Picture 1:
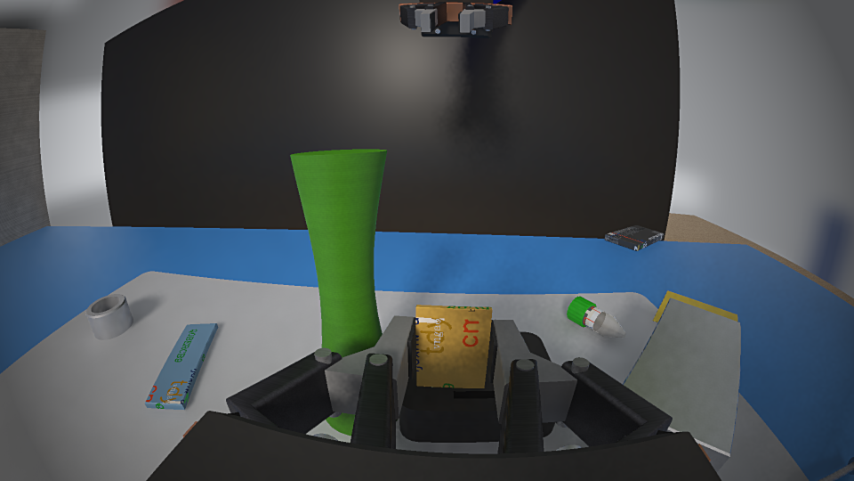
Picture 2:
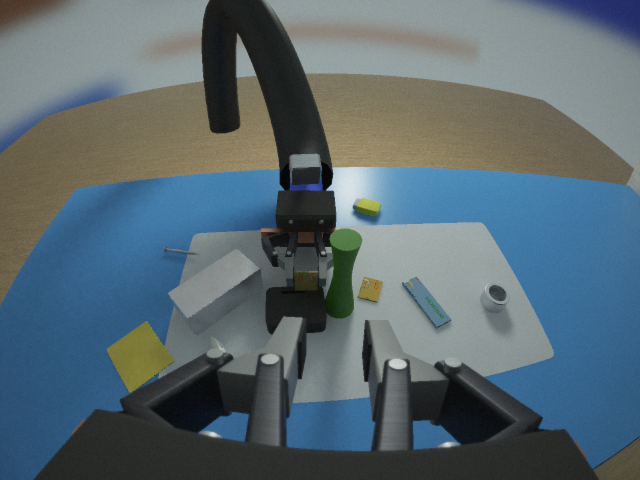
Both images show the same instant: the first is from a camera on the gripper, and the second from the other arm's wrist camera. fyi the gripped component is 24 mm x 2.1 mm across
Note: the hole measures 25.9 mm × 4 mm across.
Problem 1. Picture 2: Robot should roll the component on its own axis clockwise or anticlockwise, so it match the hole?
anticlockwise
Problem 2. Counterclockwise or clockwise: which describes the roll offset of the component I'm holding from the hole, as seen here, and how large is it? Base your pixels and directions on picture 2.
Clockwise, 3°.
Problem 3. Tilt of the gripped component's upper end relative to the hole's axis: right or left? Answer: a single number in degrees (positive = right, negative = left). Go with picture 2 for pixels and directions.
+1
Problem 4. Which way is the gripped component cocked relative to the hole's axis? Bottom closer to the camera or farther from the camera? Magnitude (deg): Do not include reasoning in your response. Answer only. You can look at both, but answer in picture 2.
4° farther
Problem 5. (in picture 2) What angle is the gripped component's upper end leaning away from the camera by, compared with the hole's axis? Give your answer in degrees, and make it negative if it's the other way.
-4
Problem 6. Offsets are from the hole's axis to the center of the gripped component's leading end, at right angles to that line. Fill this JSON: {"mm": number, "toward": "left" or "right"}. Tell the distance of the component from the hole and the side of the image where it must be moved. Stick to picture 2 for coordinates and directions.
{"mm": 14.2, "toward": "left"}
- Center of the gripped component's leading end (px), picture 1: [450, 386]
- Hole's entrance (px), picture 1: [488, 394]
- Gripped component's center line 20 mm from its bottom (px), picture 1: [452, 339]
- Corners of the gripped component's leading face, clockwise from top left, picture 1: [417, 382], [483, 385], [484, 388], [416, 386]
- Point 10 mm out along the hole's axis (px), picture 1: [492, 374]
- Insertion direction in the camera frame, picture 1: [-0.02, 0.95, 0.31]
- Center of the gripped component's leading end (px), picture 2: [306, 289]
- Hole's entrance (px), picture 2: [293, 292]
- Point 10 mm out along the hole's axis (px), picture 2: [292, 286]
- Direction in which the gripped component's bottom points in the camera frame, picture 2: [-0.02, 0.67, 0.74]
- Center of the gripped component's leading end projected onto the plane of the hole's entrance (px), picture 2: [306, 291]
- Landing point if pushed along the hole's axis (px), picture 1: [450, 393]
